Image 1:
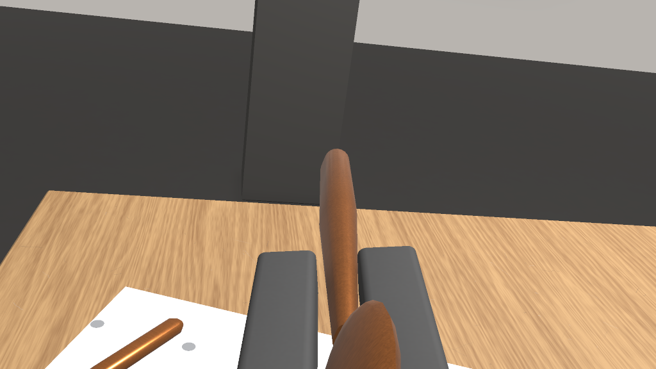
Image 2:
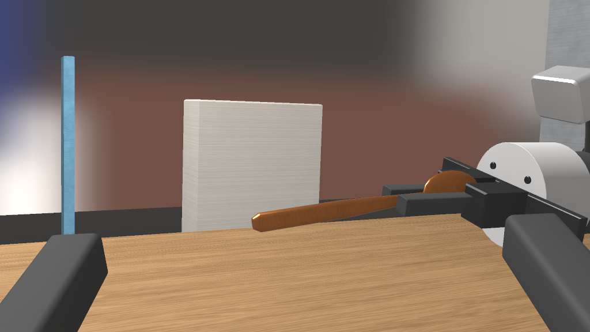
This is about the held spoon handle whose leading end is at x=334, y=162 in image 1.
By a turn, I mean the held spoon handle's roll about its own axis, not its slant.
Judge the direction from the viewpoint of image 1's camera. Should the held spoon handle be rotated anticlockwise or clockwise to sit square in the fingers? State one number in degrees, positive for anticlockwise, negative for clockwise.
25
